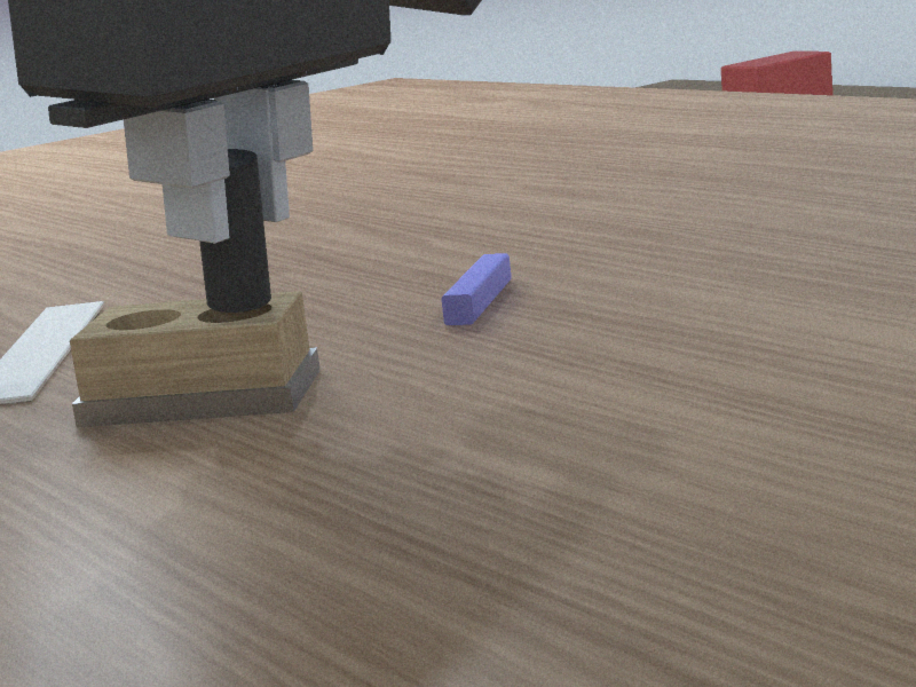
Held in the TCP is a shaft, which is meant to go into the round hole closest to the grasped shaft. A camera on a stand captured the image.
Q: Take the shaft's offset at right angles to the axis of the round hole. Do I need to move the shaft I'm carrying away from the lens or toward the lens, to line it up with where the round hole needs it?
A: I need to move it toward the lens.
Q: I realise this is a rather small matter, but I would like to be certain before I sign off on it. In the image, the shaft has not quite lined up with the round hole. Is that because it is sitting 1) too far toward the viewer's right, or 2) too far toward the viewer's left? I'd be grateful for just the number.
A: 1
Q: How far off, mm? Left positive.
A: -2.1 mm
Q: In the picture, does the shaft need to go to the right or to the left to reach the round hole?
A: It needs to go to the left.
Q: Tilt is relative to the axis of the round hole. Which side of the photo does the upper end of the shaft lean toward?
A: The right.
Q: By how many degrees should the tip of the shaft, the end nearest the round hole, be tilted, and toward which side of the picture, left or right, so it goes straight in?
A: 2.1° to the right
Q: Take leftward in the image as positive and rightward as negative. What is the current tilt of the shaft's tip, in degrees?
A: 2.1°
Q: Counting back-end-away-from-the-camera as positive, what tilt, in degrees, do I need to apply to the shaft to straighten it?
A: 8.5 degrees
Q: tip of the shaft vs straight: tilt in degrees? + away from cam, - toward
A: +8.5°
